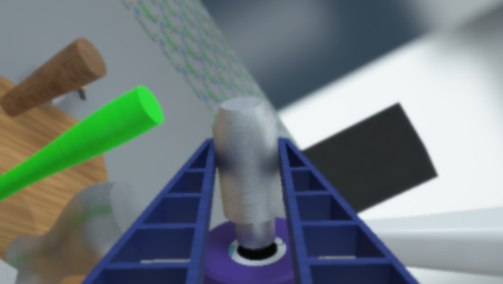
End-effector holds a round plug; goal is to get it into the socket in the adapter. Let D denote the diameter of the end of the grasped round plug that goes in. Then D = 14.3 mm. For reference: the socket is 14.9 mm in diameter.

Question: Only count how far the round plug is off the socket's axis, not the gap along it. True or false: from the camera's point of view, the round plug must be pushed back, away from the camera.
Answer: False
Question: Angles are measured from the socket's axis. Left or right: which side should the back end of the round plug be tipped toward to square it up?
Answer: Right
